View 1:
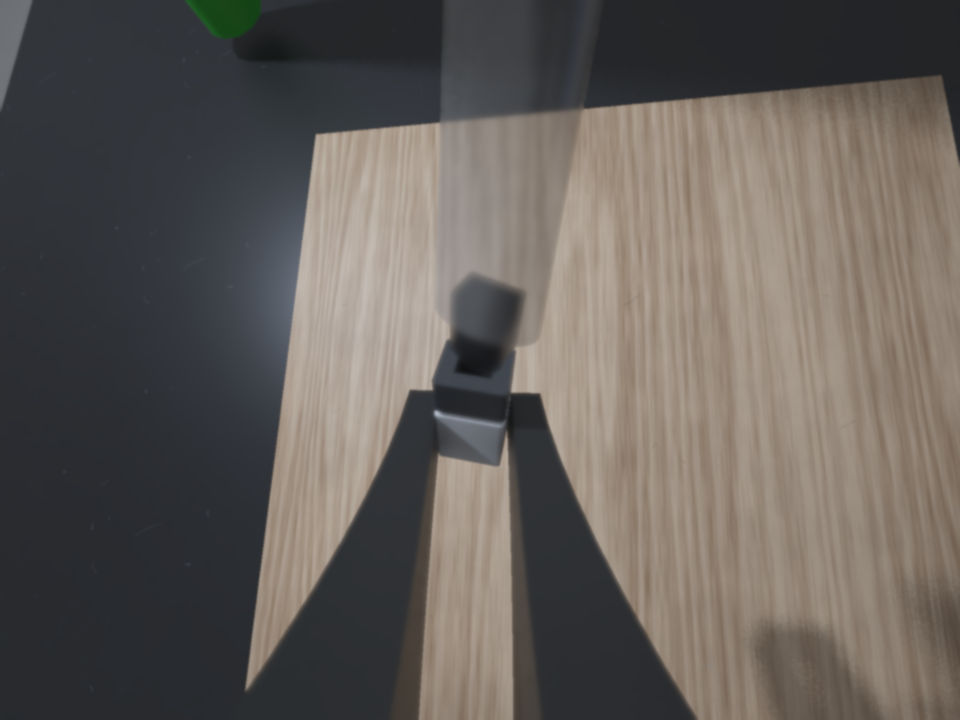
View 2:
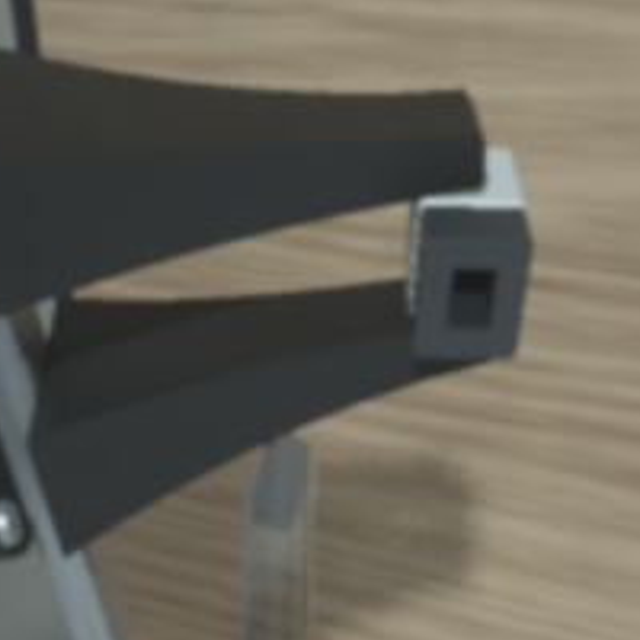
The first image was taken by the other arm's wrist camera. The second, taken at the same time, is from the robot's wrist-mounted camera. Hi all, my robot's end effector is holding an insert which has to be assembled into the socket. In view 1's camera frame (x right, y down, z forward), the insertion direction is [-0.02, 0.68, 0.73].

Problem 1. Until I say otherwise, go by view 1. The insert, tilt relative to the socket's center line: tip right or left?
Left
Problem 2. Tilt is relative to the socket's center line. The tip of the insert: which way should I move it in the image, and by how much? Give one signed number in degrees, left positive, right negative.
-2.9°
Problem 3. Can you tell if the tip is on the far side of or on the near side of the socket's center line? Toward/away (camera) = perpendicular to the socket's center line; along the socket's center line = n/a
Near side
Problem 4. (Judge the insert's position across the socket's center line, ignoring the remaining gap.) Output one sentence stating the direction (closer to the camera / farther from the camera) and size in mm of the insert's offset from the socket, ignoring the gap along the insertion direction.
The insert is 19 mm closer to the camera.
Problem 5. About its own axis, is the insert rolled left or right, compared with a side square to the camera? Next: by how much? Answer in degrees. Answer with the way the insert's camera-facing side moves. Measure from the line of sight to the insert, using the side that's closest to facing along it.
Left, 23.2°
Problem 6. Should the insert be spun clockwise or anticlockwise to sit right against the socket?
anticlockwise
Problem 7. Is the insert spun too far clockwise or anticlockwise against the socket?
clockwise
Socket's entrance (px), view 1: [475, 365]
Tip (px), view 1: [481, 366]
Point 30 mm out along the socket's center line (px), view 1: [477, 194]
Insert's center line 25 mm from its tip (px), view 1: [510, 86]
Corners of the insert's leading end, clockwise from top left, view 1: [474, 356], [495, 366], [488, 376], [466, 366]
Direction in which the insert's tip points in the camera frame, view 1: [-0.07, 0.68, 0.73]
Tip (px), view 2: [280, 442]
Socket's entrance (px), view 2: [471, 299]
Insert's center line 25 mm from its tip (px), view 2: [277, 619]
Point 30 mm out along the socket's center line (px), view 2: [497, 459]
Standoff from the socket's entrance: 21 mm
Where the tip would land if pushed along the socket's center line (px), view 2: [285, 335]
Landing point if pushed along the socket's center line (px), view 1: [478, 468]
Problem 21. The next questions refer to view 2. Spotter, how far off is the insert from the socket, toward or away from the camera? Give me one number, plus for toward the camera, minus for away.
-2 mm
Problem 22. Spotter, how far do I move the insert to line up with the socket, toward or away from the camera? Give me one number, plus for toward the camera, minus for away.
+2 mm
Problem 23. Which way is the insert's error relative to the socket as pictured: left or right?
Left
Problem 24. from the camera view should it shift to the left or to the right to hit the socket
to the right
